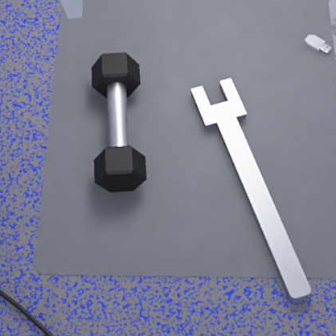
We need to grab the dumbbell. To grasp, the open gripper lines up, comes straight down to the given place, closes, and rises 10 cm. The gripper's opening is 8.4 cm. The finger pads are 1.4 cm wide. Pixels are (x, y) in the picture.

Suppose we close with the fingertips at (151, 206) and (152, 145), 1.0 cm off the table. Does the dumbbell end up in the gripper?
No.
